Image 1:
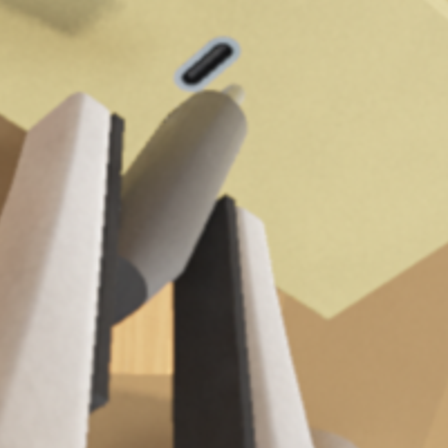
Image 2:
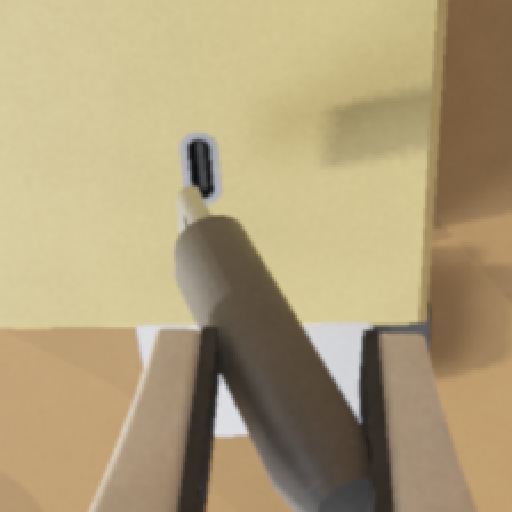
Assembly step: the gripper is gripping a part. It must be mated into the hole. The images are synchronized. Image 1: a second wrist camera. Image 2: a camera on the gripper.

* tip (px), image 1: [217, 106]
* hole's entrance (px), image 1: [207, 64]
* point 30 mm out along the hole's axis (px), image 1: [217, 250]
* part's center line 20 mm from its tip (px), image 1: [174, 178]
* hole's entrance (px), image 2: [200, 169]
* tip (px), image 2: [188, 214]
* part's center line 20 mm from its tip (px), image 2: [252, 335]
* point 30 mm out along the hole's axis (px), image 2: [169, 349]
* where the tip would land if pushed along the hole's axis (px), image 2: [195, 173]
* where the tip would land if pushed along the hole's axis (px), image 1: [214, 64]
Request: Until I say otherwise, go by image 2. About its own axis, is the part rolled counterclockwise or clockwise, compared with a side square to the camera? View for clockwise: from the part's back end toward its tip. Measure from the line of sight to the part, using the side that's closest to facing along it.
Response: clockwise
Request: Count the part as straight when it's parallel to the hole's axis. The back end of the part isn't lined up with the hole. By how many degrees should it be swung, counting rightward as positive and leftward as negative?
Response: -24°
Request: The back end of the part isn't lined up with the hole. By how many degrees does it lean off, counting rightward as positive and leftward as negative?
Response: +24°
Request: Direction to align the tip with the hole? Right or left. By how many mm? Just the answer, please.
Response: 0.5 mm right
